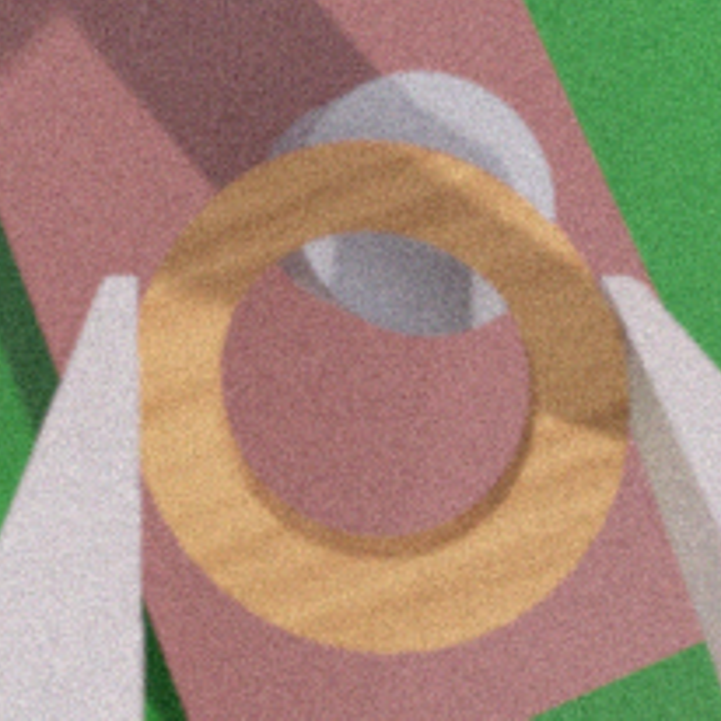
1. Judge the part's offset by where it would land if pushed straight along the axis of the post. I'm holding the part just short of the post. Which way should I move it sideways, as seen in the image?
Right.
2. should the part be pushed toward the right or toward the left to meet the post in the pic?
toward the right
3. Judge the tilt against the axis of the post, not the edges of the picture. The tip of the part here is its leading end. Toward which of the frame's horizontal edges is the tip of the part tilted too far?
Toward the top edge
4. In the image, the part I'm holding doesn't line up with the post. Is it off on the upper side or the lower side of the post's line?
lower
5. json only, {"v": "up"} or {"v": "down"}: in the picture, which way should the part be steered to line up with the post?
{"v": "up"}
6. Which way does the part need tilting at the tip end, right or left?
Left
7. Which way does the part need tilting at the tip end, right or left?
Left
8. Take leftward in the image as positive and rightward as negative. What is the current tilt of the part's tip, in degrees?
-8°
